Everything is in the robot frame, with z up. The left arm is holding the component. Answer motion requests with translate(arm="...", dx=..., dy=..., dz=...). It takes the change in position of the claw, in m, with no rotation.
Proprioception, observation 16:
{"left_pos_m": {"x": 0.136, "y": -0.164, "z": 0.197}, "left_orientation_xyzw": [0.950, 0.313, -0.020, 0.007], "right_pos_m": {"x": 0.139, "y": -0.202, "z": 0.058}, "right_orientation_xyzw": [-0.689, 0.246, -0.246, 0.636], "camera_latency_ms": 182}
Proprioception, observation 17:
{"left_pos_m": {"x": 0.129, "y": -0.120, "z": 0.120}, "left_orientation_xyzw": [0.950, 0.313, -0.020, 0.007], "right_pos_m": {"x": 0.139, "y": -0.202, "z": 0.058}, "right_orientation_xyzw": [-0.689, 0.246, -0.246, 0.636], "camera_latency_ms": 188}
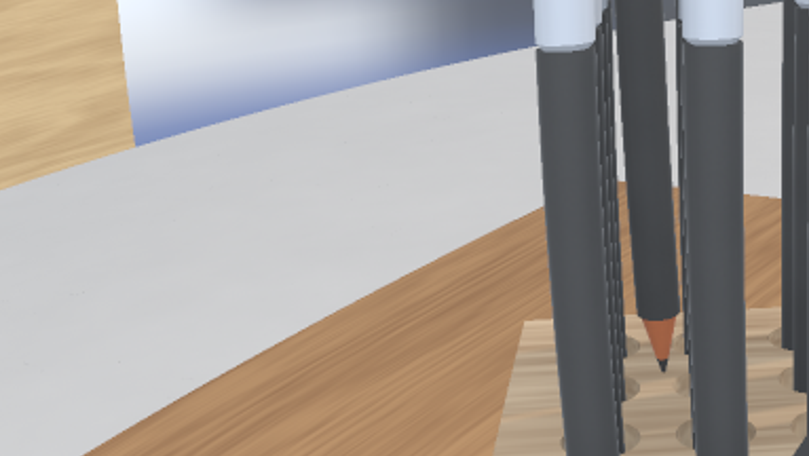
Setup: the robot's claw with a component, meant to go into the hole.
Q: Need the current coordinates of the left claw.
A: {"x": 0.129, "y": -0.120, "z": 0.120}
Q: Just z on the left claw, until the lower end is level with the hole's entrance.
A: translate(arm="left", dx=0.000, dy=0.000, dz=-0.001)
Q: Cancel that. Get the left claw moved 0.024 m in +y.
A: translate(arm="left", dx=0.000, dy=0.024, dz=0.000)
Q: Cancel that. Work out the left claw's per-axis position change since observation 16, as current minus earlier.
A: {"x": -0.007, "y": 0.044, "z": -0.077}
